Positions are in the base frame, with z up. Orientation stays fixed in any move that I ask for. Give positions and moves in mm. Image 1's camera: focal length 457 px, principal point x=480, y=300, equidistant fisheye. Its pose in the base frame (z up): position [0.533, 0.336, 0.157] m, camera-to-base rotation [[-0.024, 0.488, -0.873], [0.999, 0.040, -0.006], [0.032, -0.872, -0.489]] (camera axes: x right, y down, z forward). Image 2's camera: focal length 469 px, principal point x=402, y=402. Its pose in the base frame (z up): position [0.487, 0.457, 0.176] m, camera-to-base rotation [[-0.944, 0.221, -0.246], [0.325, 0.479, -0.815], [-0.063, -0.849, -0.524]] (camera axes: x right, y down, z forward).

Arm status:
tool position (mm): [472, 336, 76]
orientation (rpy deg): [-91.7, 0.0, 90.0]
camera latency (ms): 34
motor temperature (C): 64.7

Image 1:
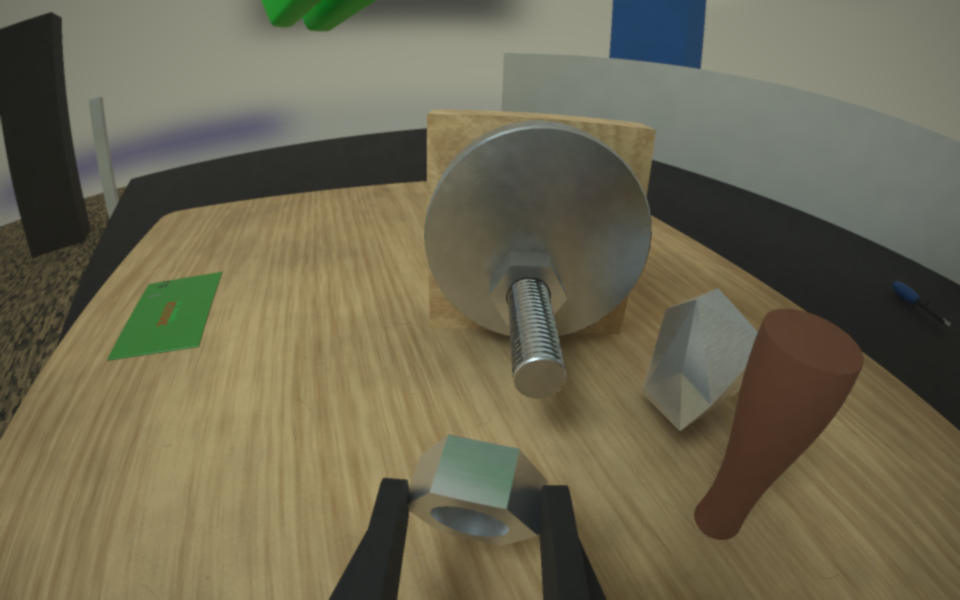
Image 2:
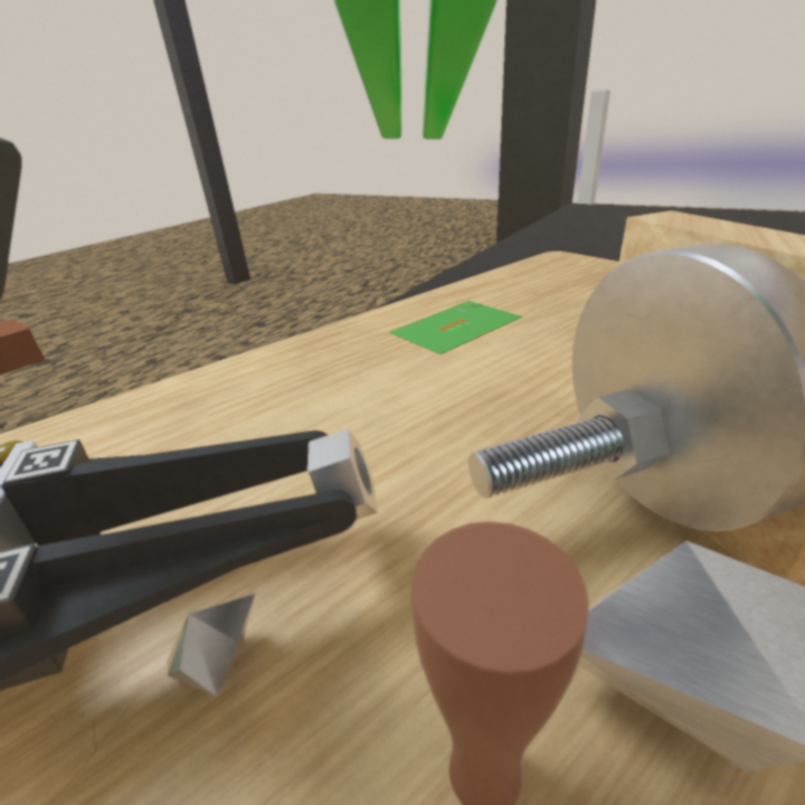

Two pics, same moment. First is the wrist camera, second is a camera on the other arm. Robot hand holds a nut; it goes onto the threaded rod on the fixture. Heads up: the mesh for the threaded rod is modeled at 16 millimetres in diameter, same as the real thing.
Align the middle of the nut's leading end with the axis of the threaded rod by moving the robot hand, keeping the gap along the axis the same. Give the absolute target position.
[472, 351, 75]
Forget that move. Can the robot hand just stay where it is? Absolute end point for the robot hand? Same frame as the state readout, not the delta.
[472, 336, 76]
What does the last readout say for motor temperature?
64.7 C
